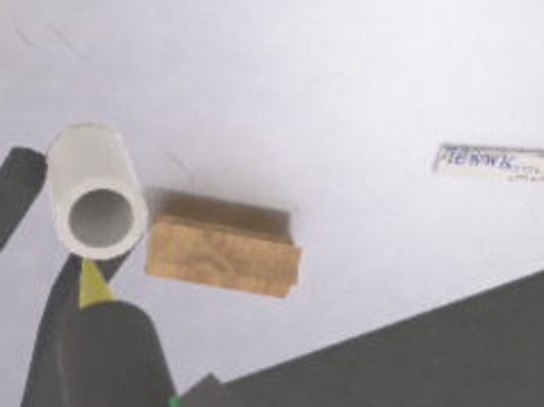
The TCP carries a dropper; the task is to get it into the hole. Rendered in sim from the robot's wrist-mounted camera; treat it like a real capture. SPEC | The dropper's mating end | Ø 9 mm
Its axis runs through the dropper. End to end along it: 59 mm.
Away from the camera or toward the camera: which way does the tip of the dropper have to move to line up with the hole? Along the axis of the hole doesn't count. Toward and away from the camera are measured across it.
Toward
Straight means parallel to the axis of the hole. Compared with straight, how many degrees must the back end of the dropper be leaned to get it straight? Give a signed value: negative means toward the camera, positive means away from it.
-3°
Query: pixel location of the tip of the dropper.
(87, 261)
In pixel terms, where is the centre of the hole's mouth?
(101, 218)
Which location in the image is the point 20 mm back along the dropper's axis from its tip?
(103, 326)
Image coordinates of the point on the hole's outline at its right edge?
(133, 211)
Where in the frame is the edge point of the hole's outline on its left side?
(69, 226)
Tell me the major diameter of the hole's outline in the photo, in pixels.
66
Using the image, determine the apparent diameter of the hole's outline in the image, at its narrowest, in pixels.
59
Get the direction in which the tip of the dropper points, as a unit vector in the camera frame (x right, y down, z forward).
[-0.14, -0.41, 0.90]
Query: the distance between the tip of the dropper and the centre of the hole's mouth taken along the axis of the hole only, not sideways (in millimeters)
3.2
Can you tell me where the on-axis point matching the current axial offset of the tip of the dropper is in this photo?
(103, 227)
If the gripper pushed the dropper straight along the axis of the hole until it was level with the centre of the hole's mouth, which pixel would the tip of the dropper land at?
(85, 253)
